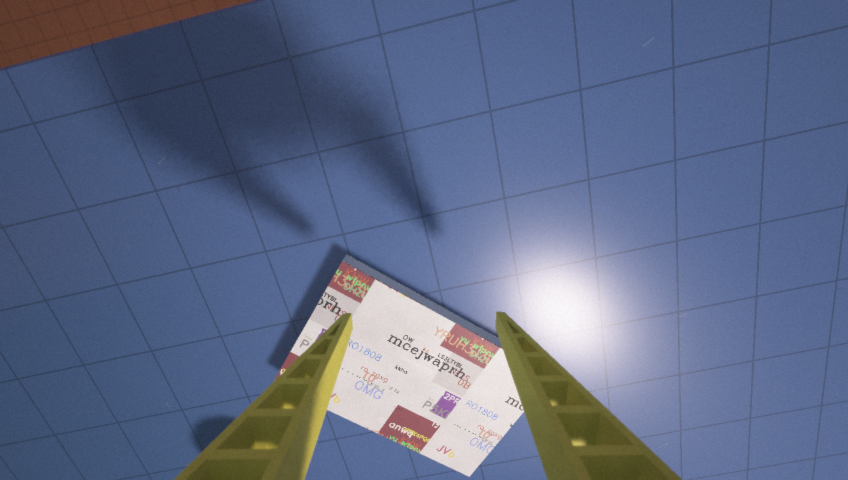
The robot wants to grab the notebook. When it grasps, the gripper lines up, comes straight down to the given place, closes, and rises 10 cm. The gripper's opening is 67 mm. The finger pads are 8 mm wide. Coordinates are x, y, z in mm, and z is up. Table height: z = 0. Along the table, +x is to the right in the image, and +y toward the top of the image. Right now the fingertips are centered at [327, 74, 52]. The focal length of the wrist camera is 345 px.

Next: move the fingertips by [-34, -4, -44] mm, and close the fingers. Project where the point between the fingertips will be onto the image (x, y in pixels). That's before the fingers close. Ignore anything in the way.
[366, 288]

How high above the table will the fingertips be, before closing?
8 mm

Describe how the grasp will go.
It slips out as the fingers close.
